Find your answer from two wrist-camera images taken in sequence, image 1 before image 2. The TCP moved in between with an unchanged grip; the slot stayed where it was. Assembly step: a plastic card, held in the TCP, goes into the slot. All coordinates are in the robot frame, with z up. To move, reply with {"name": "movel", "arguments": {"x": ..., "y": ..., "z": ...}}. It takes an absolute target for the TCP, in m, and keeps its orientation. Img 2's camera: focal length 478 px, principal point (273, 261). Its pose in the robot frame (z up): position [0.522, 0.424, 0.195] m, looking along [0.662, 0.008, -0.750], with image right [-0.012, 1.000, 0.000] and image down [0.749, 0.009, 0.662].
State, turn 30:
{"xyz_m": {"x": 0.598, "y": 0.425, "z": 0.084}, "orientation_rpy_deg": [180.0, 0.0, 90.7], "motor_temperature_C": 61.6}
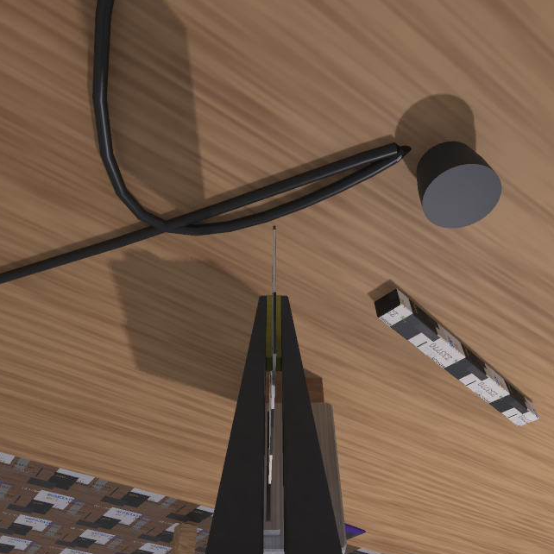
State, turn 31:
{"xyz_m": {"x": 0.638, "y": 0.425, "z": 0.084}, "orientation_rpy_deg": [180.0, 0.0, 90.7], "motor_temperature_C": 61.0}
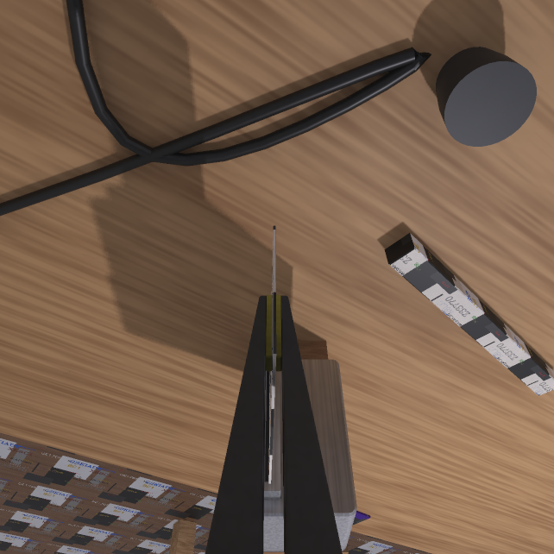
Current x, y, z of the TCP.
{"x": 0.638, "y": 0.425, "z": 0.084}

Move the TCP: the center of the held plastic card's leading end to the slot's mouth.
{"name": "movel", "arguments": {"x": 0.640, "y": 0.424, "z": 0.082}}

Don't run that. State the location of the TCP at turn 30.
{"x": 0.598, "y": 0.425, "z": 0.084}

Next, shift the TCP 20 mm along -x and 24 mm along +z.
{"name": "movel", "arguments": {"x": 0.618, "y": 0.425, "z": 0.108}}
